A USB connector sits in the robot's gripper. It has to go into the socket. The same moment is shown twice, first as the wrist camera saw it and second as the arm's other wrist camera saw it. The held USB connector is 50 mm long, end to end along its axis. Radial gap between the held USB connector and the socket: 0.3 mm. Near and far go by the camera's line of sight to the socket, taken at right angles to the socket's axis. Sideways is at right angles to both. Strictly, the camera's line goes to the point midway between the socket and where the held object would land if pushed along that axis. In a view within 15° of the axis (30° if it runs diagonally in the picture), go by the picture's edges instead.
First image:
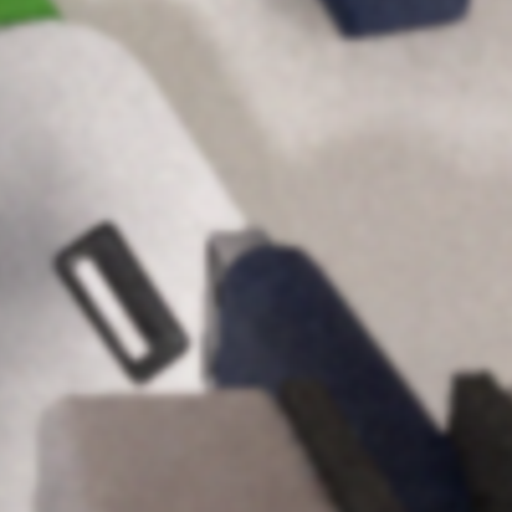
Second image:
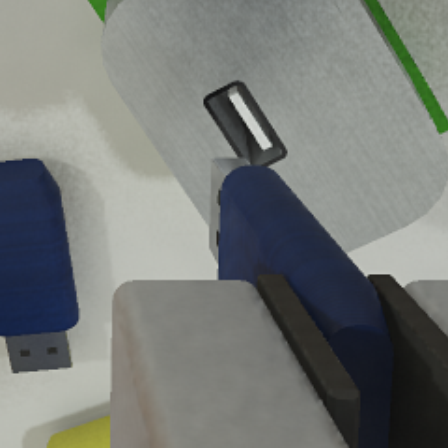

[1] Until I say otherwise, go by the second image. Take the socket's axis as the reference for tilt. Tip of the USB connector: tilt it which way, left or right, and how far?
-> 10° to the right
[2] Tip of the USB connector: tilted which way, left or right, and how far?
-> 10° to the left
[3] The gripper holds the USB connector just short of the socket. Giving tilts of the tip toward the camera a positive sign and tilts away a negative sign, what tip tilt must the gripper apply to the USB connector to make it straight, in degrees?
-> +11°
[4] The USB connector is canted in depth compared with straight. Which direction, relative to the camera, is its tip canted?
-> Away from the camera
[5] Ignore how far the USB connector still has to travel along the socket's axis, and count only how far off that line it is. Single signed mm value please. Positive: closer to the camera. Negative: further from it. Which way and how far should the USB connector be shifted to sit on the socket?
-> 1.5
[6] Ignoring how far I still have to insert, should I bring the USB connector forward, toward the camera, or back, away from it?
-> I should bring it forward.
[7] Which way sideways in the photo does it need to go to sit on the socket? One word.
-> right
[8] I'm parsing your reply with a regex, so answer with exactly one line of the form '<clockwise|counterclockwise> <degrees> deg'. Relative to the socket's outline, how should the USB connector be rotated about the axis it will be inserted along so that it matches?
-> counterclockwise 33 deg
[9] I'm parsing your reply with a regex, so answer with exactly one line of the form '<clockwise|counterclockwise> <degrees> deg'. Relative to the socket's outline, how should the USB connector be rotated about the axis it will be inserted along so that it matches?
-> counterclockwise 33 deg
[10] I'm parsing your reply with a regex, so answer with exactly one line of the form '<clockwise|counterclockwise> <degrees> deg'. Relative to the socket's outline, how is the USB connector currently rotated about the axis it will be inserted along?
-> clockwise 33 deg
